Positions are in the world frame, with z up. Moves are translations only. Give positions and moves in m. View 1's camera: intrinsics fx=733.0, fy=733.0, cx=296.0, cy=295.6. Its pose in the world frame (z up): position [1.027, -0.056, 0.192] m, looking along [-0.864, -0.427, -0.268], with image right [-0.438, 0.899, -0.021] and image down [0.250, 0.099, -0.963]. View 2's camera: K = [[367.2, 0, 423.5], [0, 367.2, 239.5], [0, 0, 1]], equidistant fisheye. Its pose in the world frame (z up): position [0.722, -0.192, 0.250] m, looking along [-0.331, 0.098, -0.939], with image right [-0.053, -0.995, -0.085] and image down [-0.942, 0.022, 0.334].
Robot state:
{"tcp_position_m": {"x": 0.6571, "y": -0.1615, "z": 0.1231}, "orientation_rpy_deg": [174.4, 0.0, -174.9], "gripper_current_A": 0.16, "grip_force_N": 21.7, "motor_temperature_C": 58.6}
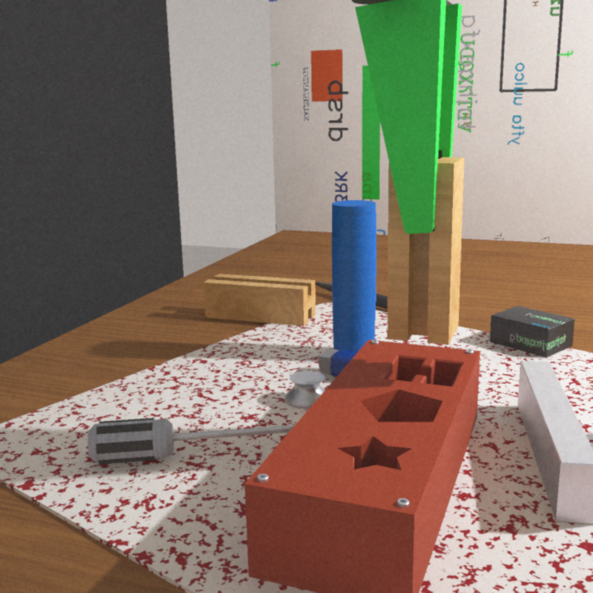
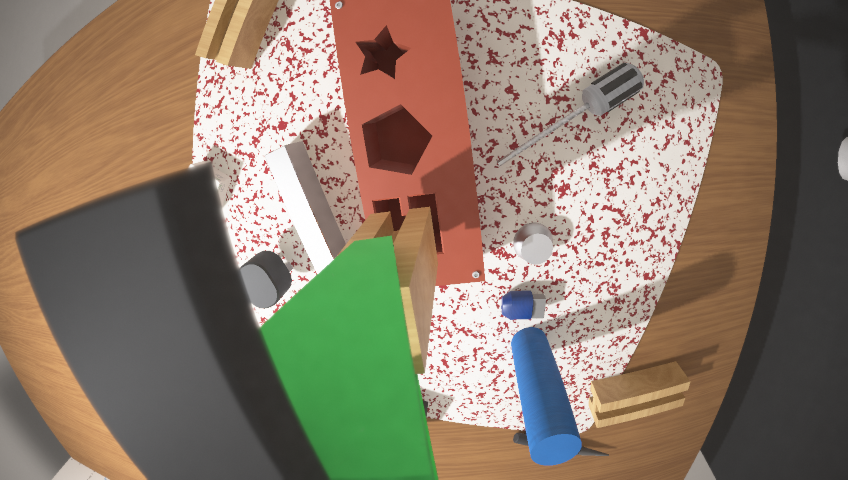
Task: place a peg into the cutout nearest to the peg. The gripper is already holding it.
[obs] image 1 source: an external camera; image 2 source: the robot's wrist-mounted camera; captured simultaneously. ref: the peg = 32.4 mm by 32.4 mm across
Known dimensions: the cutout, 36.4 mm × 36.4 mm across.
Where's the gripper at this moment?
{"x": 0.6571, "y": -0.1615, "z": 0.1231}

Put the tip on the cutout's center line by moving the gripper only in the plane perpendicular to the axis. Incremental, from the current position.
{"x": -0.0001, "y": 0.0005, "z": 0.0000}

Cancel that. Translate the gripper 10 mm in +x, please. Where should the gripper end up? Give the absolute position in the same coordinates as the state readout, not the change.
{"x": 0.6671, "y": -0.1615, "z": 0.1231}
